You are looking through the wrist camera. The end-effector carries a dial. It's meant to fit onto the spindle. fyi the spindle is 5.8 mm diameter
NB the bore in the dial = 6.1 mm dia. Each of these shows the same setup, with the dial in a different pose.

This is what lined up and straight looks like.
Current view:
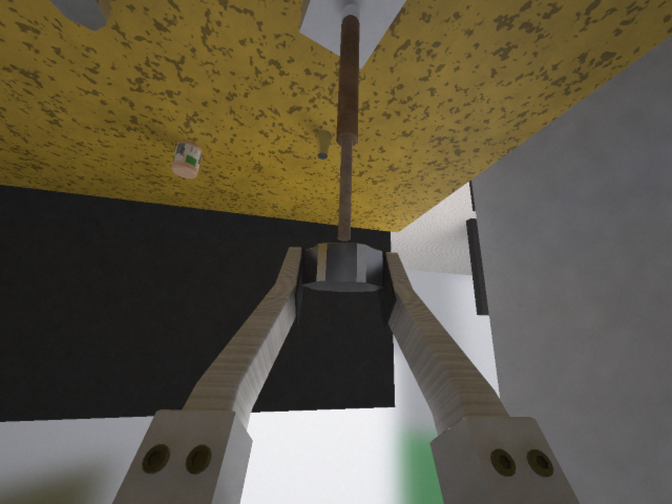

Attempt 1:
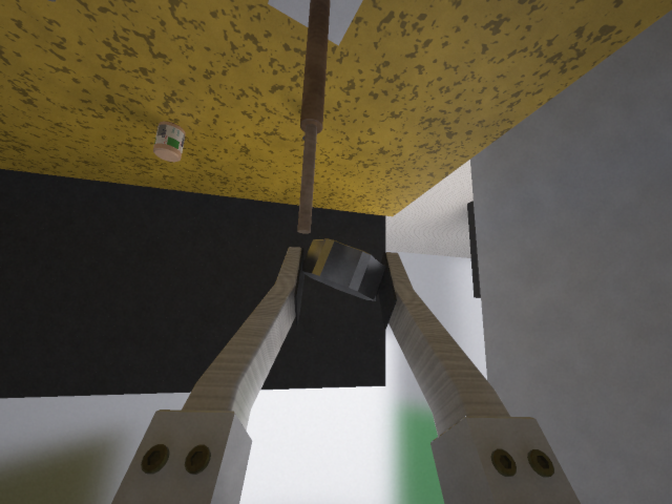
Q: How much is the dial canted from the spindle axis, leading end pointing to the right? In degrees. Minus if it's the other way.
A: +20
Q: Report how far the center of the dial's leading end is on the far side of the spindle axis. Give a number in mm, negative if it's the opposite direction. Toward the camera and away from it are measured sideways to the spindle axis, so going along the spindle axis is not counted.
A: +0.7
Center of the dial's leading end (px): (349, 255)
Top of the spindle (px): (304, 231)

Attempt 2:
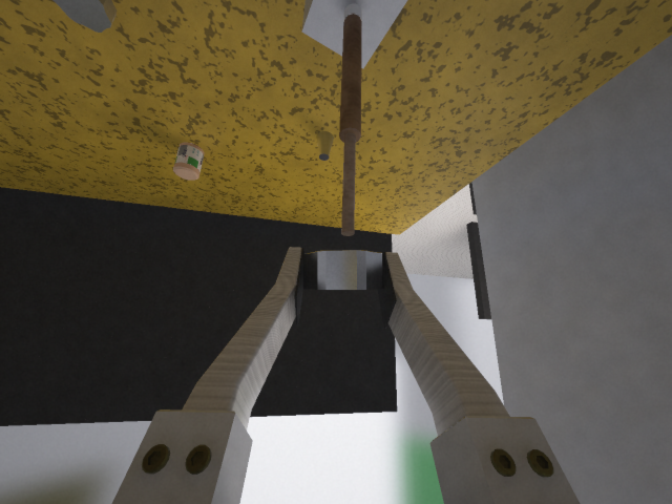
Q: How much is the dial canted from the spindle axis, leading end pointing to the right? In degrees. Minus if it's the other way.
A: -2
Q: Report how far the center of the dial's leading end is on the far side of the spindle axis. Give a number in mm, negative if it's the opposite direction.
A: +1.1
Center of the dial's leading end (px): (343, 254)
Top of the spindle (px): (347, 233)

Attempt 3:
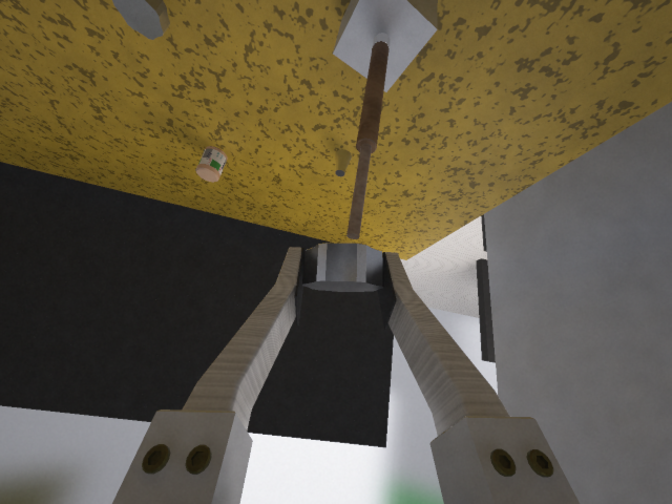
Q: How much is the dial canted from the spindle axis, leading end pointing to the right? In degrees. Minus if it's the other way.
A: -7
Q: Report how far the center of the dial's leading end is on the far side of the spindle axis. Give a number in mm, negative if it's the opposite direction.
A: +1.7
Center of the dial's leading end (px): (343, 254)
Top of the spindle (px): (353, 236)

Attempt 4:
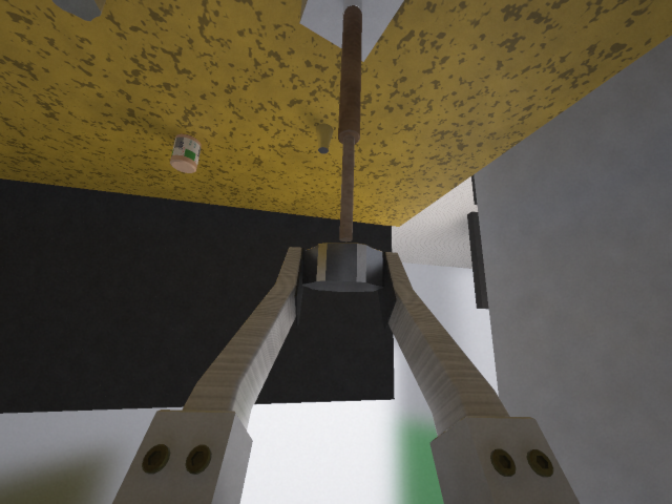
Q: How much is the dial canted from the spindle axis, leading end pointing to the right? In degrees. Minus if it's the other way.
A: 0
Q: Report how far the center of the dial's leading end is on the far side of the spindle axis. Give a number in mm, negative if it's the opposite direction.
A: +0.9
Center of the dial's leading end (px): (343, 254)
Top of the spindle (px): (345, 239)

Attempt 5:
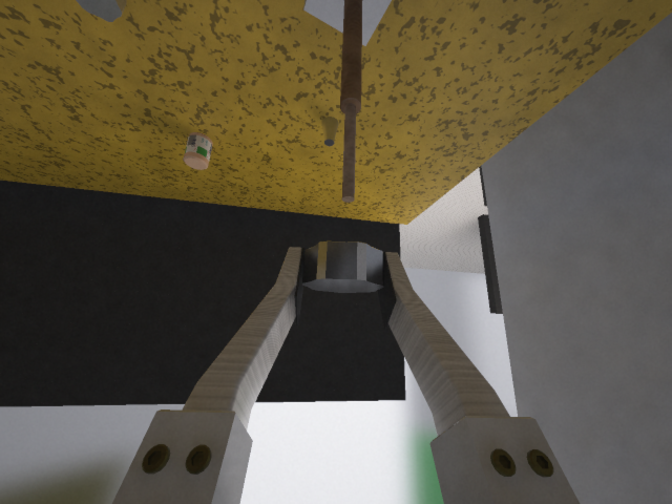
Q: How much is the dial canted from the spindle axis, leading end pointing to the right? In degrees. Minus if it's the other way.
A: 0
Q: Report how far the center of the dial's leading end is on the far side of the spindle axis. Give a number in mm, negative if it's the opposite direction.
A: +3.1
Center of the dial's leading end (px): (343, 253)
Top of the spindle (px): (348, 199)

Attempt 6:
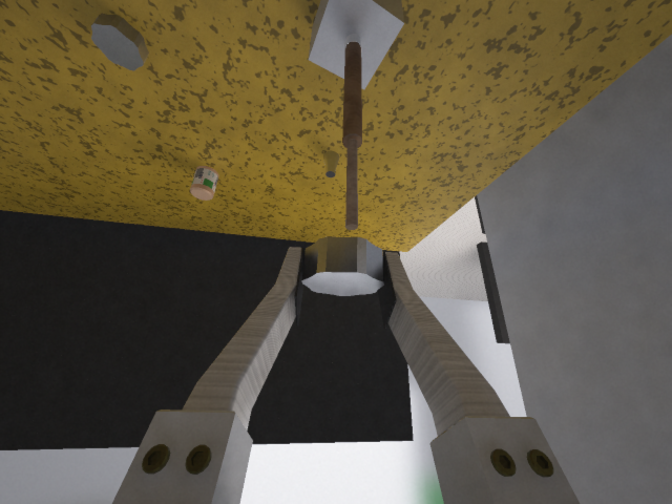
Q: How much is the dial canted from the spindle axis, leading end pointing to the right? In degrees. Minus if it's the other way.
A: 0
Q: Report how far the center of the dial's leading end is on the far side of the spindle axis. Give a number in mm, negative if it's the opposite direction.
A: -0.5
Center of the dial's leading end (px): (343, 253)
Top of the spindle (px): (351, 227)

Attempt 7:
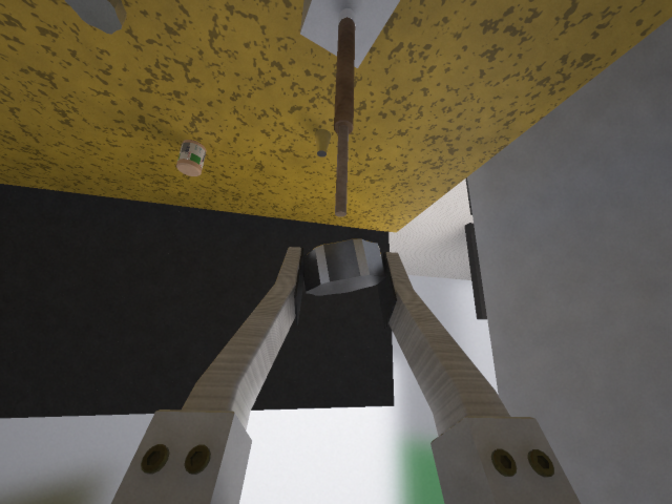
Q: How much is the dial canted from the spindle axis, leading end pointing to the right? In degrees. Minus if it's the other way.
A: -12
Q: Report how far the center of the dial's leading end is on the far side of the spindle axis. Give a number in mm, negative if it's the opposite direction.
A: -6.3
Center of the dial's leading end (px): (340, 253)
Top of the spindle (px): (340, 214)
